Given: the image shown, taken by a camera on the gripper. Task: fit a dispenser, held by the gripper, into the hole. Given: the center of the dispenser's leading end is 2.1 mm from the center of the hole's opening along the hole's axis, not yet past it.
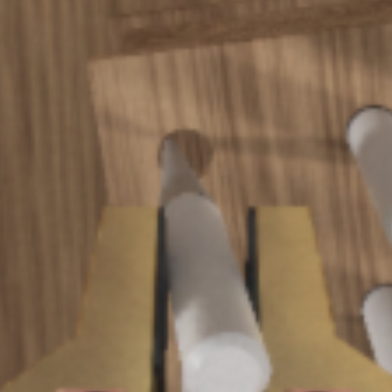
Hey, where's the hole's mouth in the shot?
(185, 156)
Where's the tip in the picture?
(169, 143)
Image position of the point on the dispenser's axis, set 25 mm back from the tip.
(182, 193)
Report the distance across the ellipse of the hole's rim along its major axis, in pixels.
56
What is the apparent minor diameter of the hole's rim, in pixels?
54
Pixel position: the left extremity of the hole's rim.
(157, 156)
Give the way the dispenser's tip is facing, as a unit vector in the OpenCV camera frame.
[-0.09, -0.38, 0.92]
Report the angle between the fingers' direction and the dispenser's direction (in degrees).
32.2
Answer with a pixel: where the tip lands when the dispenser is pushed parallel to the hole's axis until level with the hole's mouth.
(169, 140)
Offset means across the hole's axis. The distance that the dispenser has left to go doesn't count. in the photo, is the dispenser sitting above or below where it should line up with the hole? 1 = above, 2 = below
1
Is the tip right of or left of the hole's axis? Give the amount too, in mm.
2 mm left
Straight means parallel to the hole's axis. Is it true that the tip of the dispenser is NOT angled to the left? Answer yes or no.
no
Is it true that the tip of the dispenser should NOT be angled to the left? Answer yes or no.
yes
